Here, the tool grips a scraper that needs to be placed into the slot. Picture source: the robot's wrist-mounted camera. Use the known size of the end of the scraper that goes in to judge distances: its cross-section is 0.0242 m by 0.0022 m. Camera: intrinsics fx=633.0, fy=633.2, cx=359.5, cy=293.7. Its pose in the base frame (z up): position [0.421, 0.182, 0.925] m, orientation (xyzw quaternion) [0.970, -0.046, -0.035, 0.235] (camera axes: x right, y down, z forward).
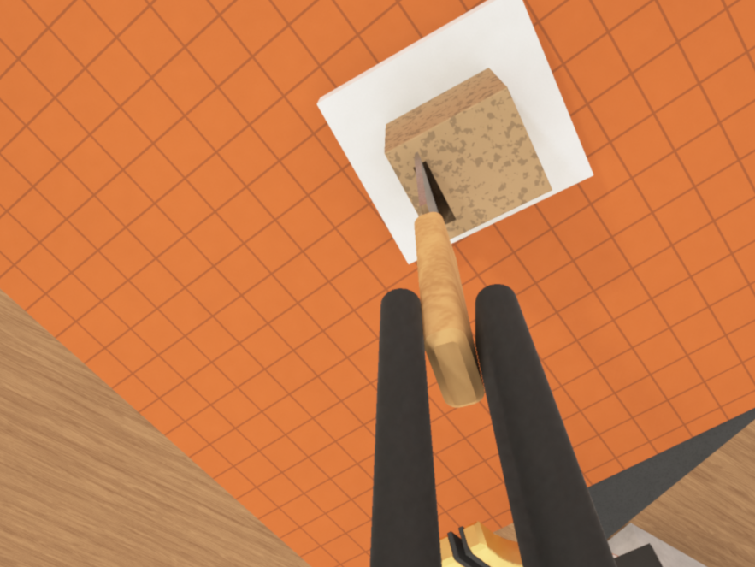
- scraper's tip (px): (425, 180)
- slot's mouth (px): (434, 194)
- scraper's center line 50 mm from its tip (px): (432, 226)
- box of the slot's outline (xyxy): [412, 160, 456, 225]
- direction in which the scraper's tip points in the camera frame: [0.05, -0.46, 0.89]
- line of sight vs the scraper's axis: 17.5 degrees
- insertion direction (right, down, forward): [0.05, -0.46, 0.89]
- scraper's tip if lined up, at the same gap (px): (435, 195)
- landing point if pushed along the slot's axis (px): (425, 179)
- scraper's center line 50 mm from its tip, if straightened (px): (432, 226)
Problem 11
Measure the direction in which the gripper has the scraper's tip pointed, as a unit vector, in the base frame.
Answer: [0.00, 0.00, -1.00]
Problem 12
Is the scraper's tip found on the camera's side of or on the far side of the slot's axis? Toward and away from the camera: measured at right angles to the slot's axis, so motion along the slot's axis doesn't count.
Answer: camera's side
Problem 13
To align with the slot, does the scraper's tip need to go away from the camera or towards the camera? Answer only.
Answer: away
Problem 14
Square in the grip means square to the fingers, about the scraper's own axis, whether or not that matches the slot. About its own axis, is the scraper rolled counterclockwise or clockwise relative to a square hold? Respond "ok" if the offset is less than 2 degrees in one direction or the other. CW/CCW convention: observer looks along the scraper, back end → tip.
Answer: counterclockwise
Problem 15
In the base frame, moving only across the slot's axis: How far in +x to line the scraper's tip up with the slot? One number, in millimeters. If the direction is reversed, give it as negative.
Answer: 3
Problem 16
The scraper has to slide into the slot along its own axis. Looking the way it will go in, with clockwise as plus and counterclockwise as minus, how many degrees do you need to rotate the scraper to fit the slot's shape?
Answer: -9.0°
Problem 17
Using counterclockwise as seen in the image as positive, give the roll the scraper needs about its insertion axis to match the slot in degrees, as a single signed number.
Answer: 9.0
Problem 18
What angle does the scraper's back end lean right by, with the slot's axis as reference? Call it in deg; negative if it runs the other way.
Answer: 0.0
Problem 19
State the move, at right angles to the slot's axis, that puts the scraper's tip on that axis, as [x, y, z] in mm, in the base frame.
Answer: [3.3, -6.4, 0.0]
